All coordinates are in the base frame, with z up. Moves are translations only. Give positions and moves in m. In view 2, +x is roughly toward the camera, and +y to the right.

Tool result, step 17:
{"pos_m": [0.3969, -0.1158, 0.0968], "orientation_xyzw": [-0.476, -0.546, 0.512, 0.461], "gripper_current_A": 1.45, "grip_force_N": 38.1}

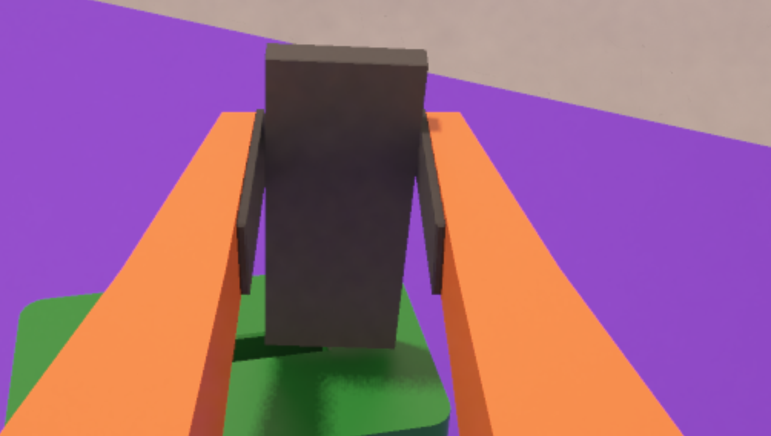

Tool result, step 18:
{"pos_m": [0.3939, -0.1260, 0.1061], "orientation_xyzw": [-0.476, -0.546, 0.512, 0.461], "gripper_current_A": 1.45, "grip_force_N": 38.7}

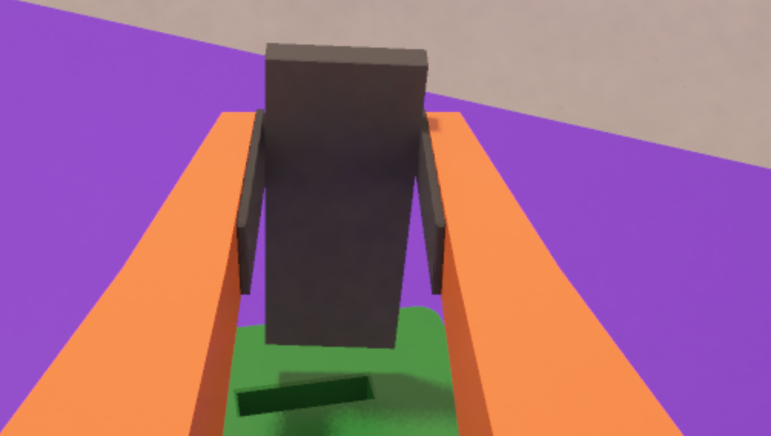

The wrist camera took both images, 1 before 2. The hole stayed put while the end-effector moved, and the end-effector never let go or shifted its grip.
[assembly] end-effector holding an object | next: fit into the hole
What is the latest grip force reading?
38.7 N
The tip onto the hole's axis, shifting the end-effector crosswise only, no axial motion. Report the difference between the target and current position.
[0.0044, -0.0044, 0.0000]
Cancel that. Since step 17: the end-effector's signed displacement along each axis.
[-0.0030, -0.0102, 0.0093]
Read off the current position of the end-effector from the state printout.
[0.3939, -0.1260, 0.1061]
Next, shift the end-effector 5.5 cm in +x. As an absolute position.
[0.4489, -0.1260, 0.1061]
